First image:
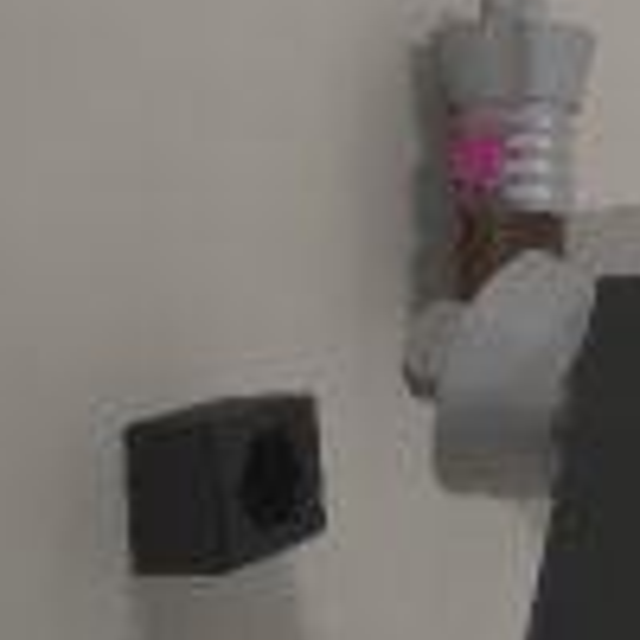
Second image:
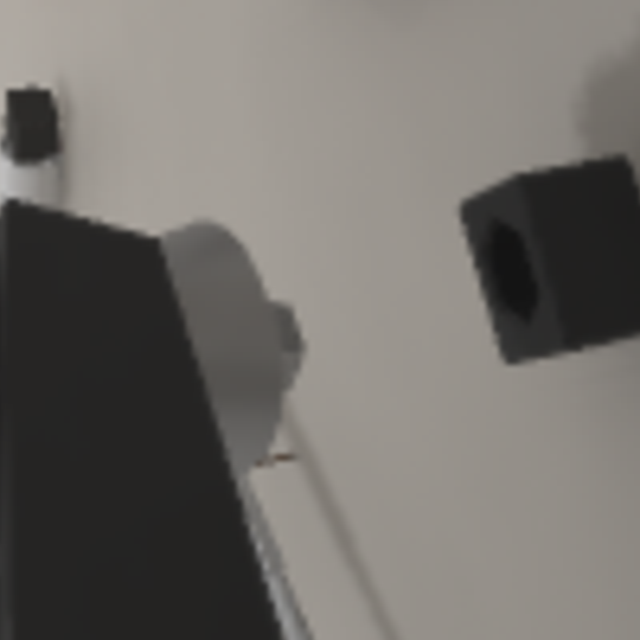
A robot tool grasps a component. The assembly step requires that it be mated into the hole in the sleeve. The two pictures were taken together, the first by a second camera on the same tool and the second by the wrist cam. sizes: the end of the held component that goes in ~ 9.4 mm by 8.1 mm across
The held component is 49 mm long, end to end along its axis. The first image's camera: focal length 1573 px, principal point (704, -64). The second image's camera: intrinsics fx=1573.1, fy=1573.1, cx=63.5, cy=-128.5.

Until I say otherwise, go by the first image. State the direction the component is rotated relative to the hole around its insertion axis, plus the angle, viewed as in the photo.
counterclockwise, 15°
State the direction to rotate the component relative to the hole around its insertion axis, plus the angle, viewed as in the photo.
clockwise, 15°
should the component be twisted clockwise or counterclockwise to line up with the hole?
clockwise
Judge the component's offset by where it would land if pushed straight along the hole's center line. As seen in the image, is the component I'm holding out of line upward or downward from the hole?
upward
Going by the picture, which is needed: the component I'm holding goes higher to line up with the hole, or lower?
lower
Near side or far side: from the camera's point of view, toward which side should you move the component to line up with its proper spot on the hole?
Far side
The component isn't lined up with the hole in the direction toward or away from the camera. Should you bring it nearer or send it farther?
Farther
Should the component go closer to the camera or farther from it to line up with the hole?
Farther
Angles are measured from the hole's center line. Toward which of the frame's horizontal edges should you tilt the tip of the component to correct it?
Toward the bottom edge
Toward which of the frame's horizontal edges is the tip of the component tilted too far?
Toward the top edge
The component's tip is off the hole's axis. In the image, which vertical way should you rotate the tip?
Down
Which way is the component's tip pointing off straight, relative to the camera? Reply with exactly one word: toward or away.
toward
